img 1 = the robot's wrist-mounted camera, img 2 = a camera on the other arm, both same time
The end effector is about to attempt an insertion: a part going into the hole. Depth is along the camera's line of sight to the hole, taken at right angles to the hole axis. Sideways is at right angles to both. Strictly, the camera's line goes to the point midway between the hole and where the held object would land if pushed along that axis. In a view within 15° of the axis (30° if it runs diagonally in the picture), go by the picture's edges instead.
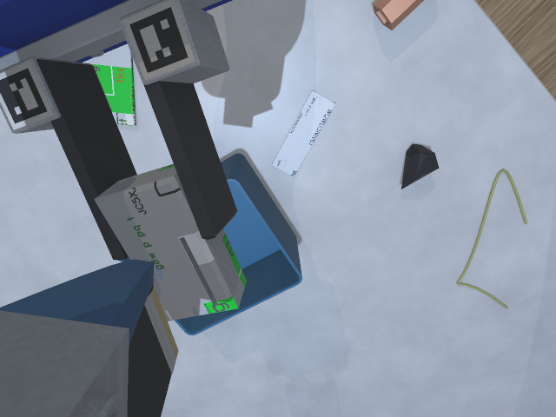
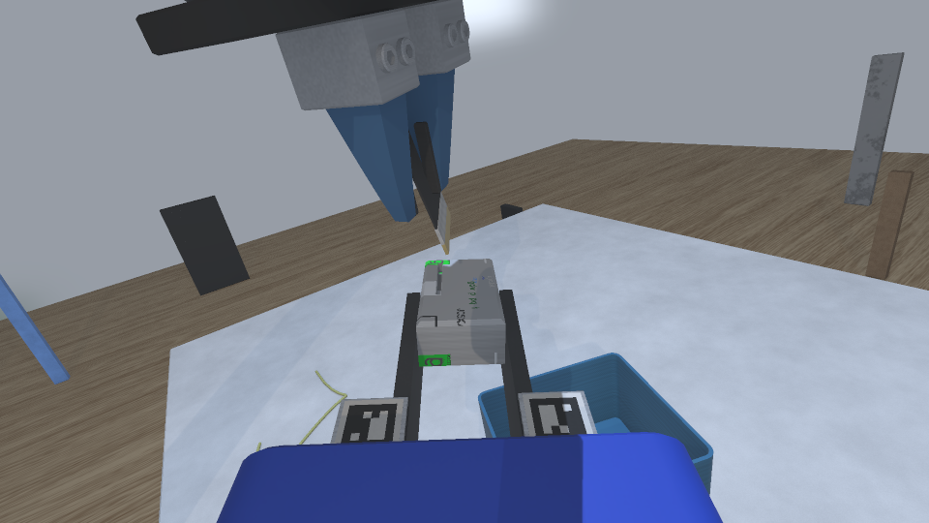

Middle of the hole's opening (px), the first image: (199, 273)
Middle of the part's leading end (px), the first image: (160, 309)
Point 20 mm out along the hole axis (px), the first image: (175, 319)
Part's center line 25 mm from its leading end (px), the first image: (136, 367)
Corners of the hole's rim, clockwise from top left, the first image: (178, 239), (183, 237), (218, 305), (213, 306)
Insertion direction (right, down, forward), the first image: [0.12, -0.45, 0.88]
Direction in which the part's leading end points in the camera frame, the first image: [-0.12, -0.19, 0.97]
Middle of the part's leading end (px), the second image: (448, 233)
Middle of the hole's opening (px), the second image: (439, 277)
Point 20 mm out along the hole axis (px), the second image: (436, 226)
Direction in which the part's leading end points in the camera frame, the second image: [0.33, 0.77, 0.55]
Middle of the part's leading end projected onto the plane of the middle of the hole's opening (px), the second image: (450, 280)
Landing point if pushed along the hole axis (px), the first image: (184, 268)

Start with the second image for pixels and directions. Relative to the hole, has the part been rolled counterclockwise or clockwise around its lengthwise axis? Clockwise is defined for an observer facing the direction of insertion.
Clockwise

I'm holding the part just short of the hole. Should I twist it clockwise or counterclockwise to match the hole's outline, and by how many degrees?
Counterclockwise, 3 degrees.

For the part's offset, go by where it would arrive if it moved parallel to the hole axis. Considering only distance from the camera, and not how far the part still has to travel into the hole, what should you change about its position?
Move it farther from the camera

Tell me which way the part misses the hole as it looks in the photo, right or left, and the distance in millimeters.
Right, 3.9 millimeters

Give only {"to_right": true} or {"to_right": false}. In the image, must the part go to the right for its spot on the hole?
{"to_right": false}

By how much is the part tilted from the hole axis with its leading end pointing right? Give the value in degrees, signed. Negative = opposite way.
18

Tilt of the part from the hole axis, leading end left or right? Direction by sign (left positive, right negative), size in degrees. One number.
-18

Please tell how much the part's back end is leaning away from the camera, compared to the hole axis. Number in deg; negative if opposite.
-10

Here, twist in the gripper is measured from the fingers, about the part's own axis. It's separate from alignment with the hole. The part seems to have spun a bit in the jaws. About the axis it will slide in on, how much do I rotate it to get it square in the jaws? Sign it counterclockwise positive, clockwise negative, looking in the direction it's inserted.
-23°

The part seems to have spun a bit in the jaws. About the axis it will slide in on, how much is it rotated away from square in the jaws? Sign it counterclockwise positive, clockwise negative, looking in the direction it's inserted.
23°
